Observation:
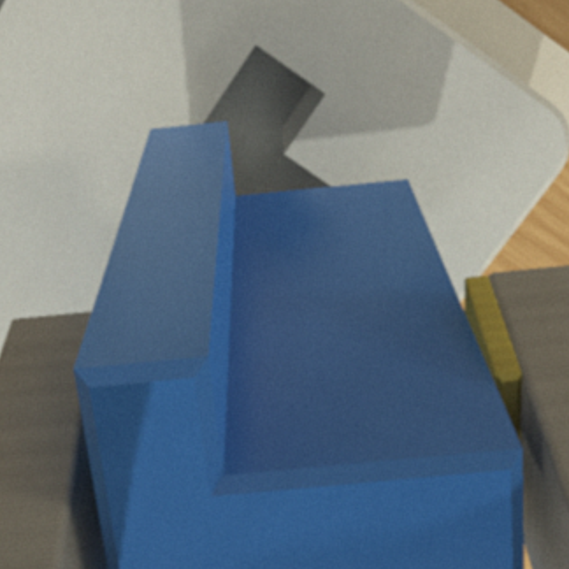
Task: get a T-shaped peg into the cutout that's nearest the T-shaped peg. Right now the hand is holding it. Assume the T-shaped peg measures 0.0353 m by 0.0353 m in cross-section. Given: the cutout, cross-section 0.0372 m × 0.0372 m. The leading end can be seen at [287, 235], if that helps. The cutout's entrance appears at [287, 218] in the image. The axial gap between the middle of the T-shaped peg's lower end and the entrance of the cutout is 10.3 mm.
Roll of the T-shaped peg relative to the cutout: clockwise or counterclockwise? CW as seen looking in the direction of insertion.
Counterclockwise

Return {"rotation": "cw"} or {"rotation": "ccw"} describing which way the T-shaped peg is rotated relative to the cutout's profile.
{"rotation": "ccw"}

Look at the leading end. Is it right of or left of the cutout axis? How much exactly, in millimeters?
0 mm

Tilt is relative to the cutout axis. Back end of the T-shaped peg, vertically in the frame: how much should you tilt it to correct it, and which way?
5°, up

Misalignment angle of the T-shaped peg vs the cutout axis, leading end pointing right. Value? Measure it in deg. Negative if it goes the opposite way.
0

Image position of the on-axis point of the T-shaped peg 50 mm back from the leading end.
[299, 376]

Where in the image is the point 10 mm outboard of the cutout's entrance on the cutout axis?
[288, 233]

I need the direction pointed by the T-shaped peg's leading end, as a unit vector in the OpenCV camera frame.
[-0.01, -0.41, 0.91]

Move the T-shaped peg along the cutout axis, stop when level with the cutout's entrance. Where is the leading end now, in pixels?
[286, 219]

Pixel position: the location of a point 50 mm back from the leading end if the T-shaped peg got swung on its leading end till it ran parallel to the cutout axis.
[298, 339]
